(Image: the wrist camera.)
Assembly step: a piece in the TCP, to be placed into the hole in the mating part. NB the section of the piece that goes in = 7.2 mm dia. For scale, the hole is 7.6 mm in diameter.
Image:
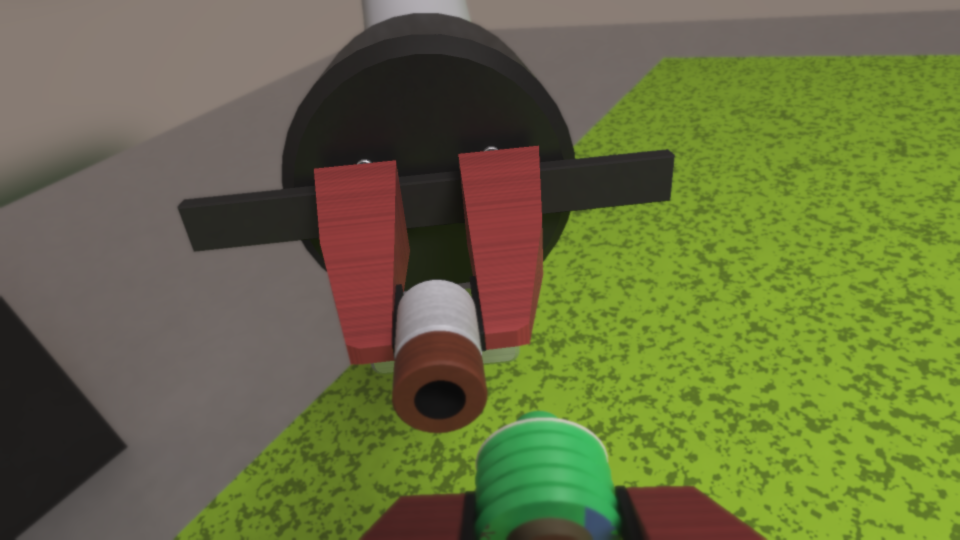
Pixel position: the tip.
(537, 428)
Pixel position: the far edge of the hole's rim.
(443, 419)
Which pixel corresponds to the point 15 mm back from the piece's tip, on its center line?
(546, 522)
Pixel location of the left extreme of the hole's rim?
(414, 404)
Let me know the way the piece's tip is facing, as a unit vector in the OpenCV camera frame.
[0.02, -0.51, 0.86]
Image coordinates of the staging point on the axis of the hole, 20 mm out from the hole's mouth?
(445, 520)
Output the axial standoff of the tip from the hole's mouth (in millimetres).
4.4 mm
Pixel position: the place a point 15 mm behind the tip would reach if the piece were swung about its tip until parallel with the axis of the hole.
(559, 520)
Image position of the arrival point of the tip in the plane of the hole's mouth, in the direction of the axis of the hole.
(532, 406)
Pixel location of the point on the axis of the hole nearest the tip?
(441, 422)
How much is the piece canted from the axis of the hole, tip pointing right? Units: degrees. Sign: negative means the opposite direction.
6
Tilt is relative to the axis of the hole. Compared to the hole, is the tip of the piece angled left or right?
Right.
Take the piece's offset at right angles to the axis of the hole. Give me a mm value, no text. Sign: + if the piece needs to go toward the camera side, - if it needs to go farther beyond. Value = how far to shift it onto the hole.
3.9
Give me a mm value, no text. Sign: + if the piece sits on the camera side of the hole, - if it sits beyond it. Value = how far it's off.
-3.9
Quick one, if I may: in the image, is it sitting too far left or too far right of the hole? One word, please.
right
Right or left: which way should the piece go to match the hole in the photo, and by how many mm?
Left, 13.3 mm
